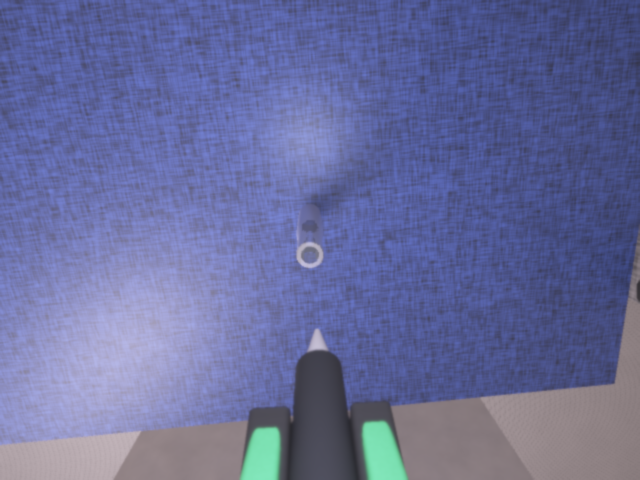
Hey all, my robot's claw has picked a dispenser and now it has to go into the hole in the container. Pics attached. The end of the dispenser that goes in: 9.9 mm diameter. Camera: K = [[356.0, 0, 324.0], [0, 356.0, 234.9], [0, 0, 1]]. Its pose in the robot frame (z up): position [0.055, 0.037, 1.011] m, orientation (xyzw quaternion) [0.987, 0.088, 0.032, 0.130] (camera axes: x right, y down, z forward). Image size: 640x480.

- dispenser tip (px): (317, 331)
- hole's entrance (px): (310, 255)
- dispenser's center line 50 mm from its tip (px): (321, 446)
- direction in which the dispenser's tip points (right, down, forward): [-0.04, -0.26, 0.96]
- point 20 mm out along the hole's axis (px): (310, 266)
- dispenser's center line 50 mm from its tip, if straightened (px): (321, 446)
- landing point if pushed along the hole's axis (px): (314, 254)
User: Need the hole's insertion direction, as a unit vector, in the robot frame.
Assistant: [0.00, 0.00, -1.00]
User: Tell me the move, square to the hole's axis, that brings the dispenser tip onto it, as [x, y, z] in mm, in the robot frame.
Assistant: [-2.3, -1.0, 0.0]
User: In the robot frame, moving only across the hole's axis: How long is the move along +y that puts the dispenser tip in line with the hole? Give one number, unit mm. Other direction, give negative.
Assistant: -1.0
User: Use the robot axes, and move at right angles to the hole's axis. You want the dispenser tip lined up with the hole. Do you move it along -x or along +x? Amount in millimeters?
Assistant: -x, 2.3 mm
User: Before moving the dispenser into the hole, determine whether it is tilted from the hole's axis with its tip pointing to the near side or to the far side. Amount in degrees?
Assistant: 0°
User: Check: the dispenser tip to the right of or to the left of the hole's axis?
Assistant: right
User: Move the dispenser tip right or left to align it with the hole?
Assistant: left
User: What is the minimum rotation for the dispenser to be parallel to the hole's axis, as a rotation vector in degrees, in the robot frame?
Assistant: [0, 0, 0]
